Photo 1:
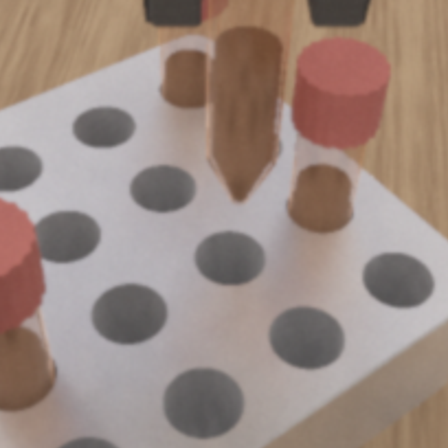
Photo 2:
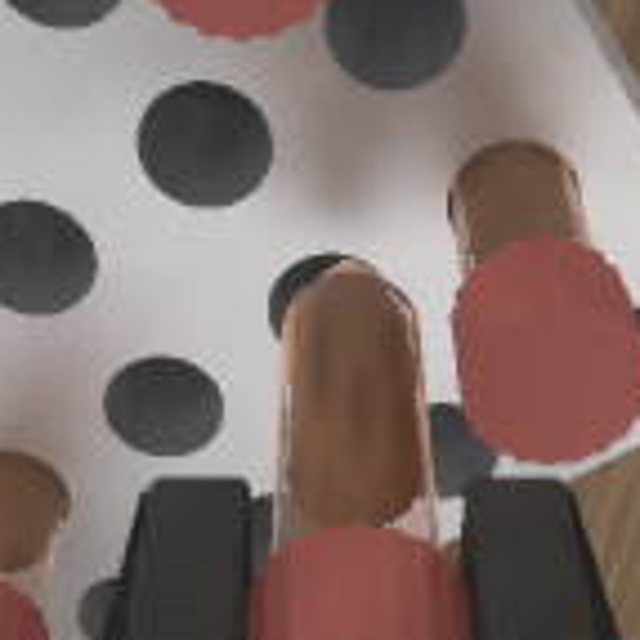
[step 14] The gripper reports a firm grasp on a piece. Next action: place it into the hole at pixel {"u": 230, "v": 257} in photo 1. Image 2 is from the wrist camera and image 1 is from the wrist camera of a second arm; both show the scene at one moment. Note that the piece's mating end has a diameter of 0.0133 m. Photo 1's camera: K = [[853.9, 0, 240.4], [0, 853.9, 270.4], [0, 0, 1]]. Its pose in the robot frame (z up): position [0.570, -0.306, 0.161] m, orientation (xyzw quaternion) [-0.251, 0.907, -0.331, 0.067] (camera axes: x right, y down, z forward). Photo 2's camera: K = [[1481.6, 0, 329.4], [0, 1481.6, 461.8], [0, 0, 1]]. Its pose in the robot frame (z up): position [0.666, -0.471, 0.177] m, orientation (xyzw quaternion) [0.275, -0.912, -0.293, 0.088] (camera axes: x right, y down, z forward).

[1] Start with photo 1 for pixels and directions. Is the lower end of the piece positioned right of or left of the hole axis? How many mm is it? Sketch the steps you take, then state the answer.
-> Tip at (239, 199), hole at (230, 257)
Gap along the axis ≈ 7.5 mm
Pushed straight in, it lands at (237, 225)
Its miss has a component of 5.4 px right
Scale that way ≈ 5.0 px/mm
Offset = 5.4 / 5.0 = 1.1 mm
Answer: 1.1 mm right

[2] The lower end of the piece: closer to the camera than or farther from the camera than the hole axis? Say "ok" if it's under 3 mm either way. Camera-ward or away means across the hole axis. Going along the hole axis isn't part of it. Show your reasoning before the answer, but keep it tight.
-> Photo 1: tip at (239, 199), hole at (230, 257)
Photo 2: tip at (349, 273), hole at (330, 310)
Let g be the gap along the axis, d the offset away from photo 1's camera, and s the offset to the right in photo 1
s ≈ 1.1 mm
In photo 1 it looks 11.5 mm out along the axis: 0.65 g + 0.76 d = 11.5
In photo 2 it looks -3.8 mm out along the axis: 0.5 g - 0.86 d + 0.09 s = -3.8
Solving: g = 7.4 mm, d = 8.8 mm
Answer: Farther

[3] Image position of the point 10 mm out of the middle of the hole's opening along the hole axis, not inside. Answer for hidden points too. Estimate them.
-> (232, 223)

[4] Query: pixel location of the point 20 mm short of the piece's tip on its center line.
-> (244, 121)

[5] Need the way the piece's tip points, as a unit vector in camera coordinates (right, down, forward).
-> [-0.05, 0.63, 0.77]

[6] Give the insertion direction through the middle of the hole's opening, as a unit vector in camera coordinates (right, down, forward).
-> [-0.05, 0.63, 0.77]

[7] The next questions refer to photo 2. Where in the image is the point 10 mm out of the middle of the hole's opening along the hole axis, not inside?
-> (330, 357)

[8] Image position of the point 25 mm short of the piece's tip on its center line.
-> (352, 406)

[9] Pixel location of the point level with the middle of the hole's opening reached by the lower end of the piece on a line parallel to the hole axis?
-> (349, 240)
